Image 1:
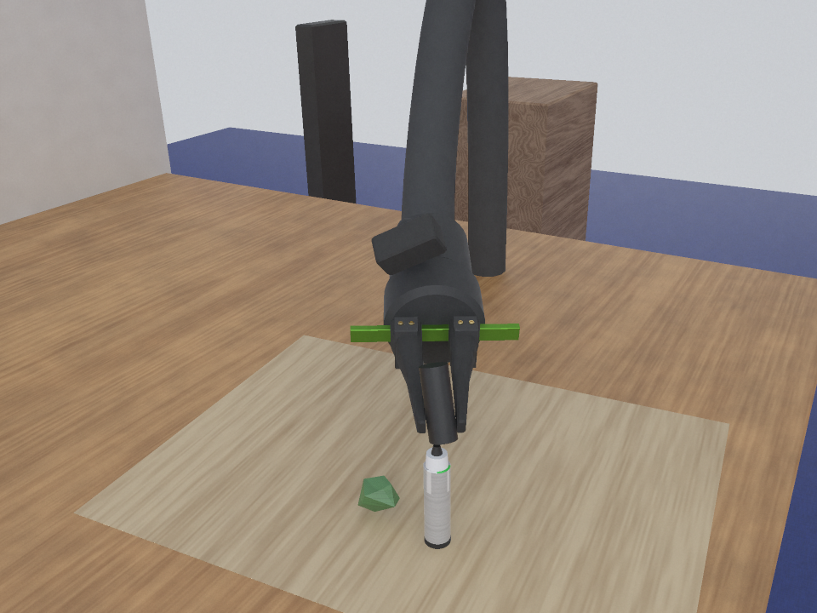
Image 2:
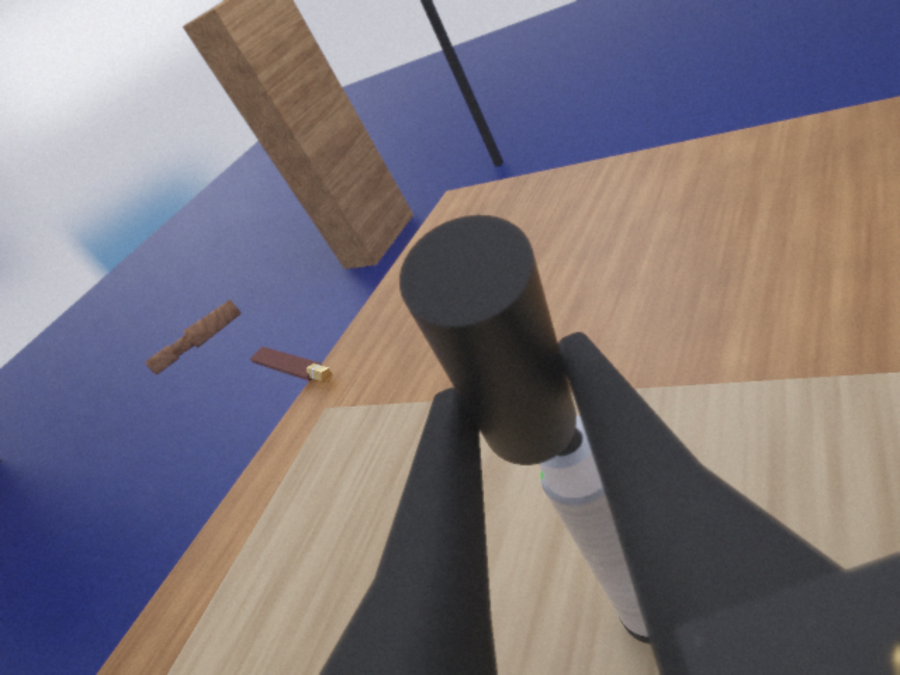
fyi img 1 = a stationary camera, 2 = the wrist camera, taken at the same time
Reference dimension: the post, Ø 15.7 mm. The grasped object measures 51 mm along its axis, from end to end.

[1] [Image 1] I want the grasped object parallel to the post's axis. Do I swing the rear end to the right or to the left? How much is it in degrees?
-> Right, 7 degrees
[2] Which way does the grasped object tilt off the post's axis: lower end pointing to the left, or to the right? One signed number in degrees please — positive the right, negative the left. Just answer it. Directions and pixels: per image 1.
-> 7
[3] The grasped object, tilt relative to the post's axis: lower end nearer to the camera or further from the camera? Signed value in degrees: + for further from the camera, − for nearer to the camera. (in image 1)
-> -19
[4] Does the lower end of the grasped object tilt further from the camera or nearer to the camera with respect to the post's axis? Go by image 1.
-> Nearer
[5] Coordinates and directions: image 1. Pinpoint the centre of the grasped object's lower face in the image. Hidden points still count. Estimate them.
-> (443, 440)
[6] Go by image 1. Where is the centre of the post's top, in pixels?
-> (436, 445)
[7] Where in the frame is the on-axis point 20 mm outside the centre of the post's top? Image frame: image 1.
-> (436, 419)
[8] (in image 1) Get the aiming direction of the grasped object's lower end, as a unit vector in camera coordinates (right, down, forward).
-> [0.14, 0.99, 0.09]
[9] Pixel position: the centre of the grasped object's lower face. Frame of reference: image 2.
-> (529, 420)
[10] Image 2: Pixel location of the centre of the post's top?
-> (555, 422)
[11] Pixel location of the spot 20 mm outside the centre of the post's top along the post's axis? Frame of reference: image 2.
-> (519, 353)
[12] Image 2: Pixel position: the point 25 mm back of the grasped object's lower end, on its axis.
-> (503, 359)
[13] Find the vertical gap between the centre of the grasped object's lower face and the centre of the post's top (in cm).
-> 0.35 cm
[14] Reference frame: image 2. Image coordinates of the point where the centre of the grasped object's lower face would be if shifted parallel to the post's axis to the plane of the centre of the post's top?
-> (535, 431)
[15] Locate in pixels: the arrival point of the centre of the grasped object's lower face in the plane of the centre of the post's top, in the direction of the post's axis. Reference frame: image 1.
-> (443, 444)
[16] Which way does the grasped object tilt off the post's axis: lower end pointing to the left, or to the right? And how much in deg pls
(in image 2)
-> Left, 3 degrees
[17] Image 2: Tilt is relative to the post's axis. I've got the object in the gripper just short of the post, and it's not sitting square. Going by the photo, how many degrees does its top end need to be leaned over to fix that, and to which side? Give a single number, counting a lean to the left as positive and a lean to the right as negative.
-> 3°
